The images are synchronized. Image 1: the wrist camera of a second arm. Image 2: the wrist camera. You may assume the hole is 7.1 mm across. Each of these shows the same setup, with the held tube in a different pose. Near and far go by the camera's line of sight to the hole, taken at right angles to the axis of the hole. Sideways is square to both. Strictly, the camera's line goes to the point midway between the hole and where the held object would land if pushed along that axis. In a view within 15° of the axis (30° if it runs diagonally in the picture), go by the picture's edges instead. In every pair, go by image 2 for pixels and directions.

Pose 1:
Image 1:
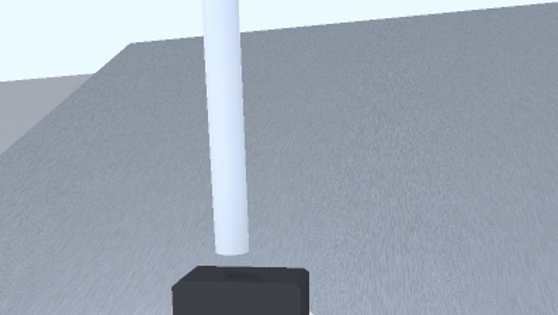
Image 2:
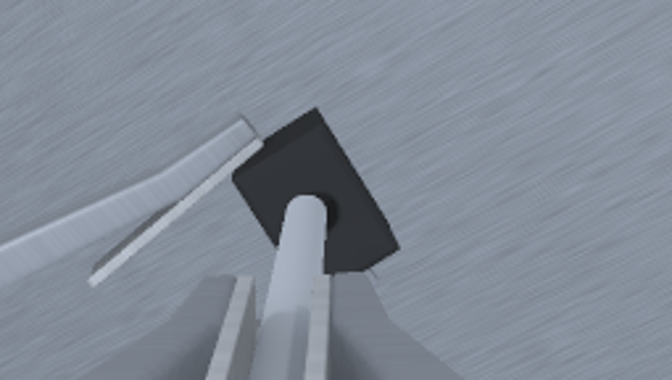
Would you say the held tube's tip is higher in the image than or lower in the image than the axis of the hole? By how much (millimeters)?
Higher, 1 mm
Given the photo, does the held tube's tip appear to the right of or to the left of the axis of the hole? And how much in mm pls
Left, 2 mm
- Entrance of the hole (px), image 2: x=318, y=214

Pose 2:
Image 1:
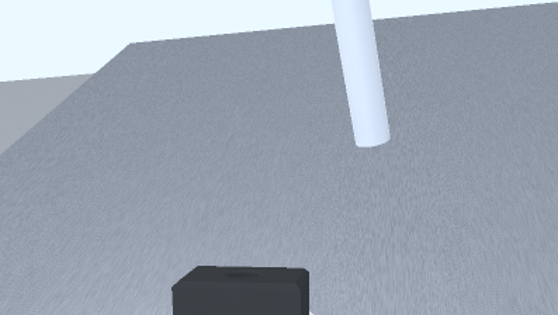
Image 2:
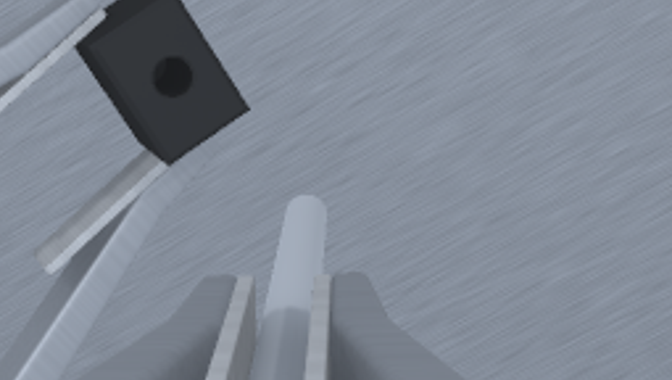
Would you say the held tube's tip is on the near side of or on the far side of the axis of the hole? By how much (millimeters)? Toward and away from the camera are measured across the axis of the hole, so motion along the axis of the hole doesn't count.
Far side, 25 mm
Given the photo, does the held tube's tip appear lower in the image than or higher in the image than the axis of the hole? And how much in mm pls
Lower, 9 mm
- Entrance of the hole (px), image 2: x=173, y=77
